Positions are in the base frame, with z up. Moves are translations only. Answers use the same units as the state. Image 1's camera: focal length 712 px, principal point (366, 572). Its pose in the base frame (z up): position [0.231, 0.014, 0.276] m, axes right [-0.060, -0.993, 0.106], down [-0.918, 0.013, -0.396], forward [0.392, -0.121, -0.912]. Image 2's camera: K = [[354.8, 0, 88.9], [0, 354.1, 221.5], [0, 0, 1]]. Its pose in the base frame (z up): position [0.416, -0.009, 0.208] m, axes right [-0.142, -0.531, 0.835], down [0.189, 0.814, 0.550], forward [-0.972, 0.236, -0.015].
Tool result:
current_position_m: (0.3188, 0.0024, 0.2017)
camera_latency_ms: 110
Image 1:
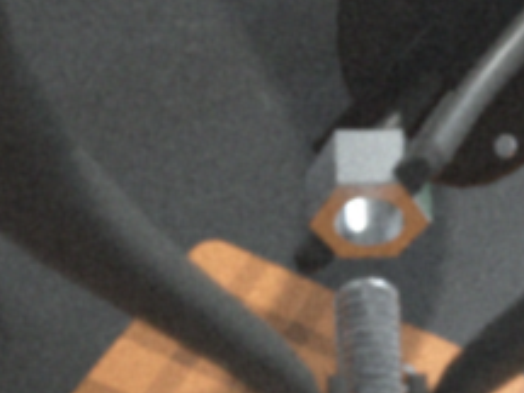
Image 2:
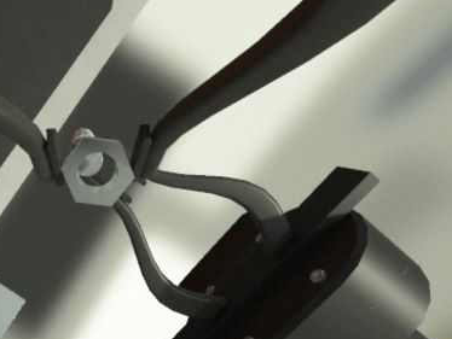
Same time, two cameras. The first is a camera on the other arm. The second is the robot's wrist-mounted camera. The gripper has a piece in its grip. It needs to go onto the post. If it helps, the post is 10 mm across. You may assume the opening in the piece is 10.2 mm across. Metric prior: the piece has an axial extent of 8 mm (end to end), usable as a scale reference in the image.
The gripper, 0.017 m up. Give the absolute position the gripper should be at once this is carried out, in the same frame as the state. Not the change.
(0.3188, 0.0024, 0.2187)

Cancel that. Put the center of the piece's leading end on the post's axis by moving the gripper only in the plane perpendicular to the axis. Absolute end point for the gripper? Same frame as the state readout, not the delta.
(0.3193, 0.0031, 0.1993)
